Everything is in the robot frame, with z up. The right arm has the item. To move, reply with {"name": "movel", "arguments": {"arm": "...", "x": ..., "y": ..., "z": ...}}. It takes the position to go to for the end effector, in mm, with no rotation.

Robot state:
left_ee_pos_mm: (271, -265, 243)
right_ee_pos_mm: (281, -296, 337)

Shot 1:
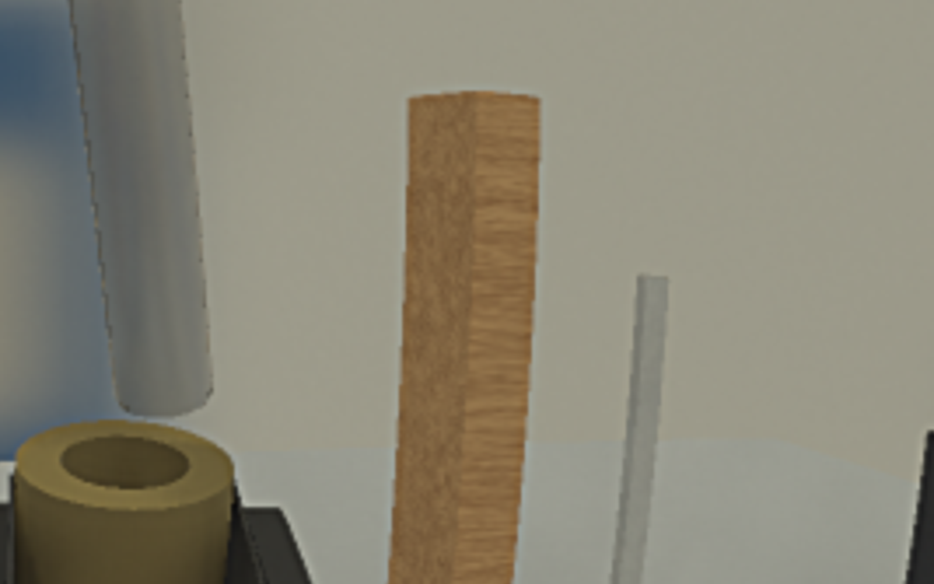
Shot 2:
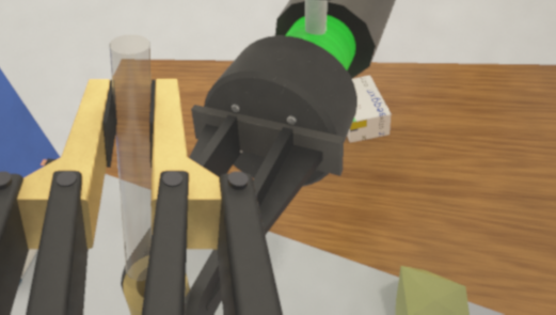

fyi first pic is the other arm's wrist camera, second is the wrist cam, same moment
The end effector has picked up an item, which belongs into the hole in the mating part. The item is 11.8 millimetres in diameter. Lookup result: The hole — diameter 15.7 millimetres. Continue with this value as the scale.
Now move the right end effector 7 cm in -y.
{"name": "movel", "arguments": {"arm": "right", "x": 281, "y": -366, "z": 337}}
